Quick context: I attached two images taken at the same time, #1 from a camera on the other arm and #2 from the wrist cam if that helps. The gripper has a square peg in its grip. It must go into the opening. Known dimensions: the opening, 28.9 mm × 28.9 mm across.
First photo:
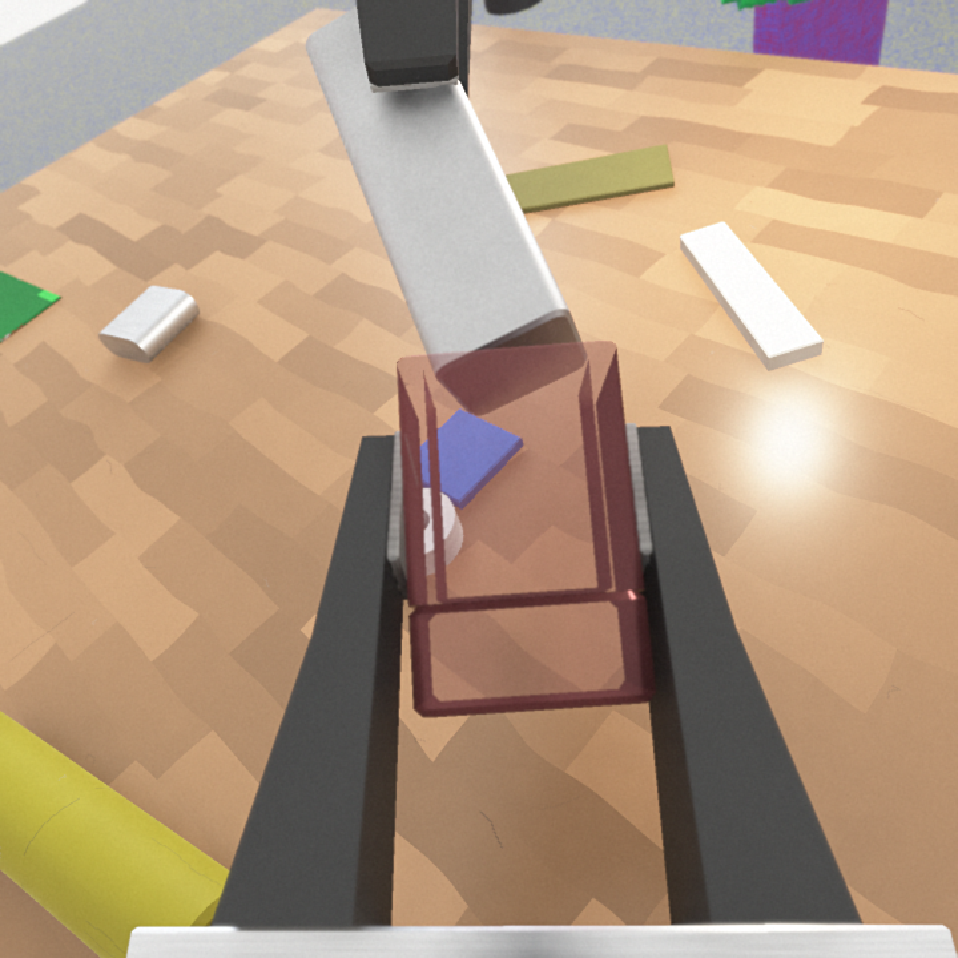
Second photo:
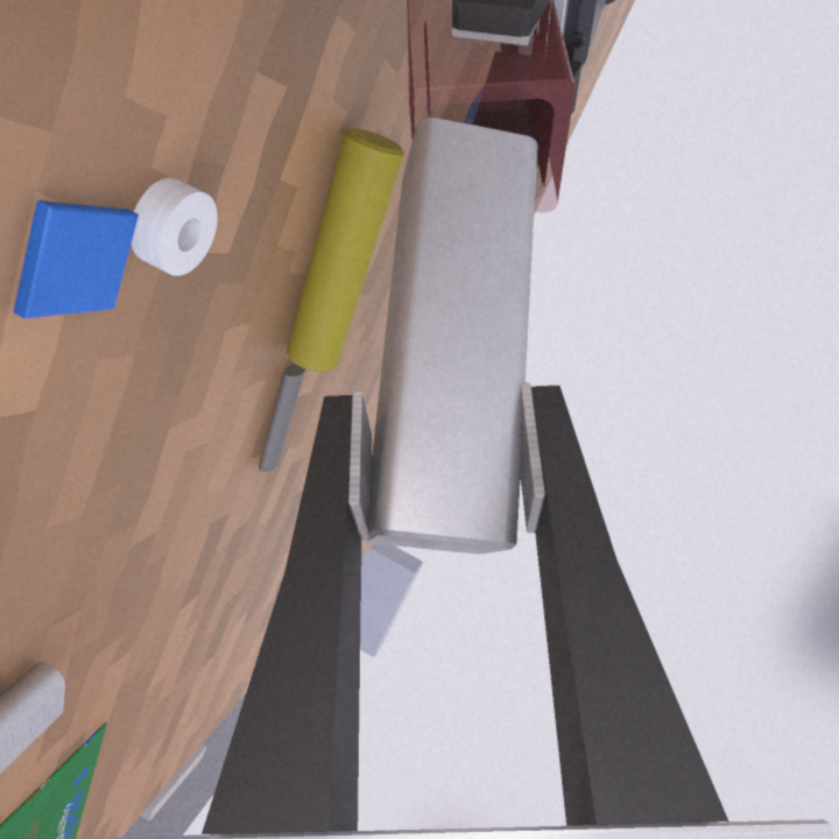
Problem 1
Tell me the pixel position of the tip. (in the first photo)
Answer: x=517, y=370

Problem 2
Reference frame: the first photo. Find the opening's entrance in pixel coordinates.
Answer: x=506, y=384

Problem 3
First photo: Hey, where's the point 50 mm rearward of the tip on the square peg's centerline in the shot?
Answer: x=433, y=179

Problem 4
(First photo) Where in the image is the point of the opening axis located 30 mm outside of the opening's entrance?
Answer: x=494, y=238

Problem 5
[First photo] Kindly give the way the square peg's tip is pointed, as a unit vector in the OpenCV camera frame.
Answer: [0.35, 0.88, -0.33]

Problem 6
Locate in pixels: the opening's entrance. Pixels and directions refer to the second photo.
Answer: x=489, y=156

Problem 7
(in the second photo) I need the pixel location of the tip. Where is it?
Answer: x=466, y=161

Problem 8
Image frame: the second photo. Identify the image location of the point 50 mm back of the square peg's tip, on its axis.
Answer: x=449, y=361

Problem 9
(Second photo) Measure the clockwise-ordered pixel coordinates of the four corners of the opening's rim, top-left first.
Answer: x=427, y=105, x=556, y=97, x=543, y=201, x=432, y=207

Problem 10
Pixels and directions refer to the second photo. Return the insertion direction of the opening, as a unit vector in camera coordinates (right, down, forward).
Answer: [-0.02, -0.85, 0.53]

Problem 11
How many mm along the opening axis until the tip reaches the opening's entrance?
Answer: 4.7 mm

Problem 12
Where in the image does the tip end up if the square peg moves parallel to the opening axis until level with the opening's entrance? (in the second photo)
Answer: x=465, y=149

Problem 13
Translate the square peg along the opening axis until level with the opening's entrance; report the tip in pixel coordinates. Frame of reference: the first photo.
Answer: x=519, y=392

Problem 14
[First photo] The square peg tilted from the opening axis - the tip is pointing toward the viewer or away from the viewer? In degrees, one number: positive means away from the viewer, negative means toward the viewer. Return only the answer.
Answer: -7

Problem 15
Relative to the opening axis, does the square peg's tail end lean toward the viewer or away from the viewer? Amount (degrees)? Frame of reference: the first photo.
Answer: away, 7°

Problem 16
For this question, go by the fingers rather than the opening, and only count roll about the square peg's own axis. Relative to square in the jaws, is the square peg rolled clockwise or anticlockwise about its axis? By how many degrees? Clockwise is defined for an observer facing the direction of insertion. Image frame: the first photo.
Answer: clockwise, 13°

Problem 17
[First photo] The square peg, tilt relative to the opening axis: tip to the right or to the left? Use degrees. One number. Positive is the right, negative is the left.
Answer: 17

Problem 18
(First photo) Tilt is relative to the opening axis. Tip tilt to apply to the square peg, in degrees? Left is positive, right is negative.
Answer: +17°

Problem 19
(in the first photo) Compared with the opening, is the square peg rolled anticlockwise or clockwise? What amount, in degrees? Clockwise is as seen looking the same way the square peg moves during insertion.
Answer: clockwise, 14°

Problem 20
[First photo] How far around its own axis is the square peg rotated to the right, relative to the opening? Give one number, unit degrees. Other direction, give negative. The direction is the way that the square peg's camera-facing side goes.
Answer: -14

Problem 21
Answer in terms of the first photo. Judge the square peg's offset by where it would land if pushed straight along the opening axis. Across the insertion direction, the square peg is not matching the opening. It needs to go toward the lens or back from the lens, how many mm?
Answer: Toward the lens, 5.9 mm.

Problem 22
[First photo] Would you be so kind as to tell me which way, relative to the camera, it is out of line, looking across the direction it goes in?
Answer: Away from the camera
